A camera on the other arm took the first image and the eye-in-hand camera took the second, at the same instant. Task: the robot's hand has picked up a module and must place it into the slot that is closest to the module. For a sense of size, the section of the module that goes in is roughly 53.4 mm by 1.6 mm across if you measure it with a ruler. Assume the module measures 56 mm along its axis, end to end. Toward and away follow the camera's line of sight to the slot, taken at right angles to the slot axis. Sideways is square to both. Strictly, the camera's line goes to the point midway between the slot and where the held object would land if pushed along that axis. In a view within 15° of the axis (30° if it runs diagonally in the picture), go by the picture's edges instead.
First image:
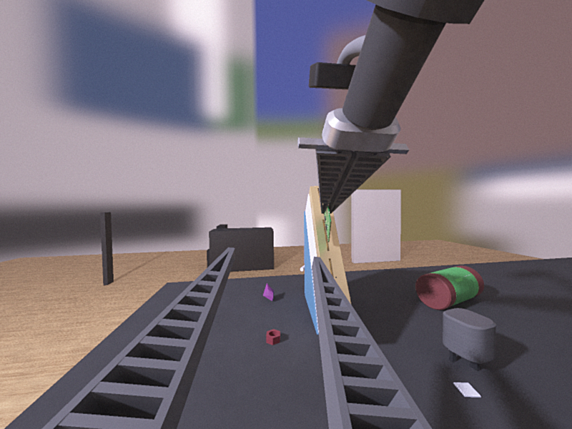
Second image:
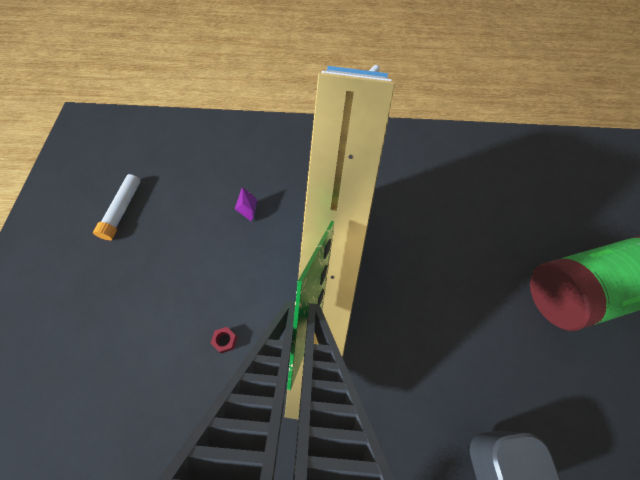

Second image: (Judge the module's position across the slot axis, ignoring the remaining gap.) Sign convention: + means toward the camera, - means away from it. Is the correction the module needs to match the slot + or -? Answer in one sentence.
The correction is -.
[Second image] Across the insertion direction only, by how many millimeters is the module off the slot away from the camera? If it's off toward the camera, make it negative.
-10 mm
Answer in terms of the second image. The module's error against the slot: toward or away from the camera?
Toward
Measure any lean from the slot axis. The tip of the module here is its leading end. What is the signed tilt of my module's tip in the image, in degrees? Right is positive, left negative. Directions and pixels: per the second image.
8°
